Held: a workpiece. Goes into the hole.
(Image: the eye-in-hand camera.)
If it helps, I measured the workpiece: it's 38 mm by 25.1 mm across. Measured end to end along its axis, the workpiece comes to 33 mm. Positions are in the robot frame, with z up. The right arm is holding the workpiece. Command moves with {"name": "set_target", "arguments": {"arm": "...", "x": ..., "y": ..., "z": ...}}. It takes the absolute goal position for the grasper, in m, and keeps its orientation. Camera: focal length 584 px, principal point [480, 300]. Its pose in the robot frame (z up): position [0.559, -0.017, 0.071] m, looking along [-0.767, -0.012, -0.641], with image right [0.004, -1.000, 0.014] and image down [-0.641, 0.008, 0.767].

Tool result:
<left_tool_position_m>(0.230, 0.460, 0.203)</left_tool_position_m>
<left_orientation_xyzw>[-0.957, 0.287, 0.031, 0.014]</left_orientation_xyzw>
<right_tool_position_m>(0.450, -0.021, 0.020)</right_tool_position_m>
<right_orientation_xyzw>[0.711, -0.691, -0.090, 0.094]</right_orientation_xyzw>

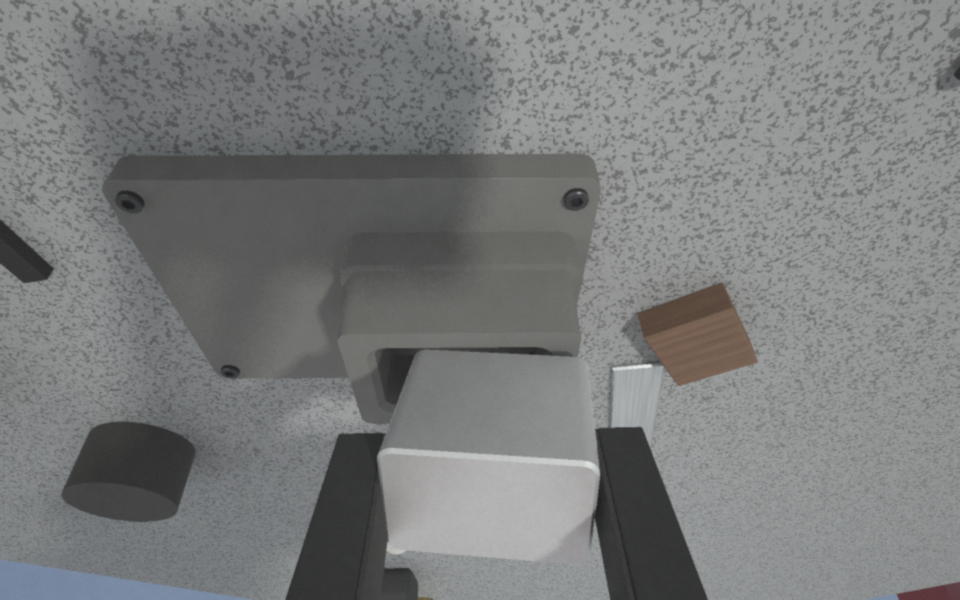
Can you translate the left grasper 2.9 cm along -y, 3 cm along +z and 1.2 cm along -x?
{"name": "set_target", "arguments": {"arm": "left", "x": 0.218, "y": 0.431, "z": 0.233}}
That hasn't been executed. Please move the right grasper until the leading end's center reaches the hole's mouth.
{"name": "set_target", "arguments": {"arm": "right", "x": 0.446, "y": -0.012, "z": 0.014}}
